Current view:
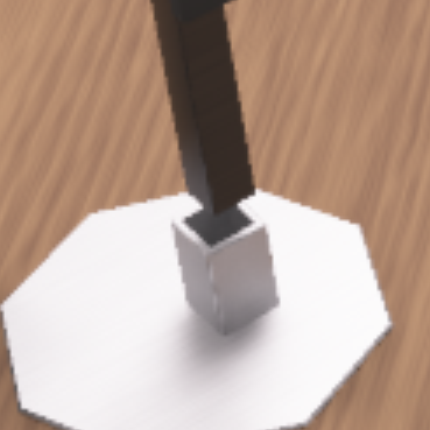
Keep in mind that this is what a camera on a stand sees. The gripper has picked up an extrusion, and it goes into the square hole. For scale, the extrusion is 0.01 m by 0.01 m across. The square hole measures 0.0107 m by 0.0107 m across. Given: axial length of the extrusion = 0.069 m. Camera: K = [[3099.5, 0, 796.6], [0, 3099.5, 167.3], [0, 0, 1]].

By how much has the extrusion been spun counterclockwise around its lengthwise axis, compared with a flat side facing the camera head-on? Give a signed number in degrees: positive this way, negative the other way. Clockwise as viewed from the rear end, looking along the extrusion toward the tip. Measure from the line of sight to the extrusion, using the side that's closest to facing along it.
28
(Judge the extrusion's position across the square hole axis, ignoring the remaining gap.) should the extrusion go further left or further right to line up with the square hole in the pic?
further left
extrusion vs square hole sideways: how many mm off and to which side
1.5 mm, right
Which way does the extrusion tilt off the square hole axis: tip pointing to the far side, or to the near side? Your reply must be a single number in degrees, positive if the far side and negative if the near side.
0
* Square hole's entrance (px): (218, 221)
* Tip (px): (221, 192)
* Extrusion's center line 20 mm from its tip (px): (207, 114)
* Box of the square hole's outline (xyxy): [180, 195, 256, 247]
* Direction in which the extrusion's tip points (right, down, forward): [0.01, 0.75, 0.66]
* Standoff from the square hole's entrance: 7.8 mm
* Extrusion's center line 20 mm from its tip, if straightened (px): (207, 114)
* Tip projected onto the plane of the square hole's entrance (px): (226, 222)
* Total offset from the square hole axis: 1.6 mm
